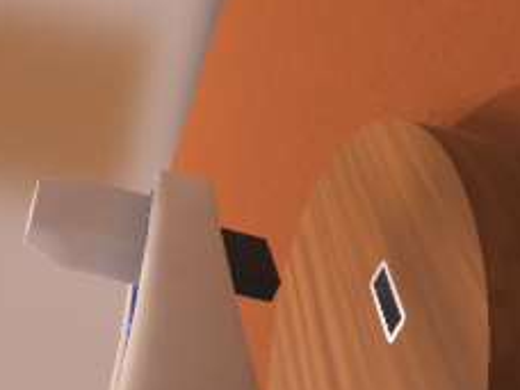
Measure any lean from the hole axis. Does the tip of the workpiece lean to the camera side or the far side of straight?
It leans to the far side, by 6°.
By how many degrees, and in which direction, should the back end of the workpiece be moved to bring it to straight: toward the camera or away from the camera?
6°, away from the camera
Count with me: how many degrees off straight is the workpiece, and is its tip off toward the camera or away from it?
6 degrees, away from the camera.
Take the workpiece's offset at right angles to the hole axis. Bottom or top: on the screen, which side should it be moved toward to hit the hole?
bottom
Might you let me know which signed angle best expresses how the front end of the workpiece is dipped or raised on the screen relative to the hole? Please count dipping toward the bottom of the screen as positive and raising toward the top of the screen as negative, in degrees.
+3°
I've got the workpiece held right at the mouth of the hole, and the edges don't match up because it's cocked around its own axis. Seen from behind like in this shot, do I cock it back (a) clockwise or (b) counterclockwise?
a
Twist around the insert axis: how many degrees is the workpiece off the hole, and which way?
7°, counterclockwise
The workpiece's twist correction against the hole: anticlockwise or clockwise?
The twist correction is clockwise.
